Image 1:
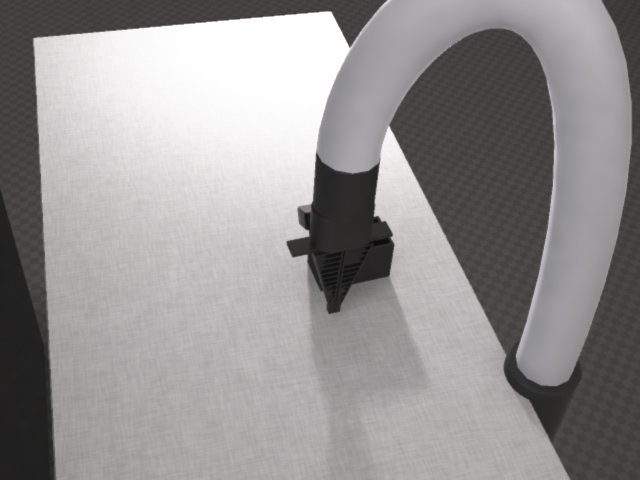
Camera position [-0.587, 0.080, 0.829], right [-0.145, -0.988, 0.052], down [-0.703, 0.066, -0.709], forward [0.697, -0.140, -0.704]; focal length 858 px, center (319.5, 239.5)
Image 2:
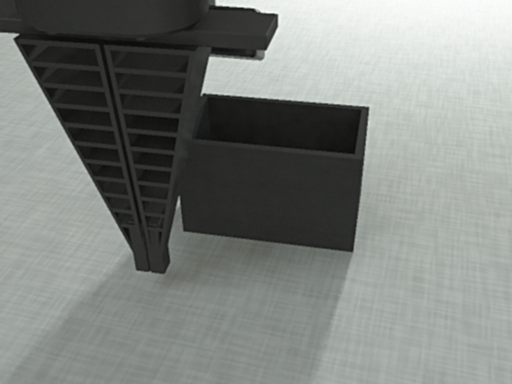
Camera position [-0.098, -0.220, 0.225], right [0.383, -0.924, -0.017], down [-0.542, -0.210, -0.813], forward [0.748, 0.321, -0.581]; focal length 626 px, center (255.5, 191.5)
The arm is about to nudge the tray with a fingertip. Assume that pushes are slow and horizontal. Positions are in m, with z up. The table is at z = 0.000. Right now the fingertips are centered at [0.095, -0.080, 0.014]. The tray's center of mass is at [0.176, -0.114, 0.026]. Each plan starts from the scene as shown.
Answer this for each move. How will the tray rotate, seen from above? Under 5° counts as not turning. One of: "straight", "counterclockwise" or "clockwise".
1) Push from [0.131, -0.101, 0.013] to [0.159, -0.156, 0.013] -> counterclockwise
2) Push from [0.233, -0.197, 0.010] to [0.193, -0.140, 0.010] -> straight
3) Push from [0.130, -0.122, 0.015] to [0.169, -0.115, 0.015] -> straight
